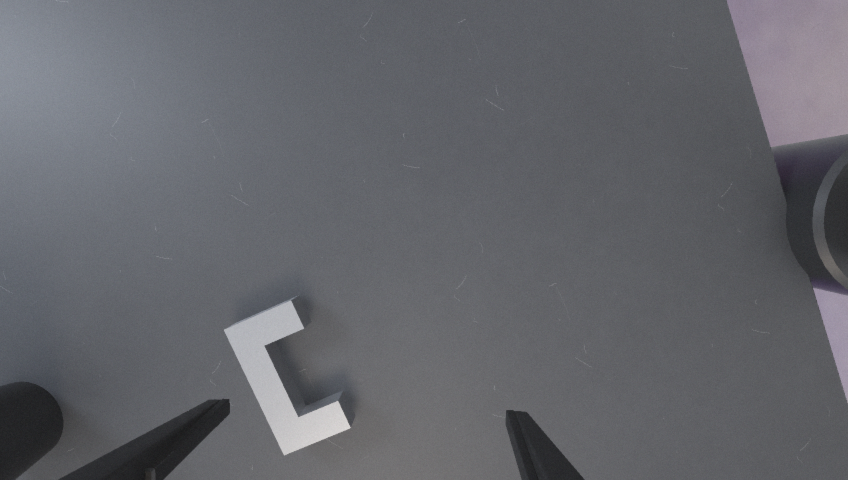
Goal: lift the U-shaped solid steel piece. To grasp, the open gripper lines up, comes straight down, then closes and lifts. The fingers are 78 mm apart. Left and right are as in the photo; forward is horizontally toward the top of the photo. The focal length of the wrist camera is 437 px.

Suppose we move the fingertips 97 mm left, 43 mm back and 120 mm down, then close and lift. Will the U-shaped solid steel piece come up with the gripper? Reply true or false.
true

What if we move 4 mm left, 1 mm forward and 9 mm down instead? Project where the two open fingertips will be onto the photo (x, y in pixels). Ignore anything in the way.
[233, 388] and [489, 398]

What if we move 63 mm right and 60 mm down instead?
[447, 341] and [638, 348]
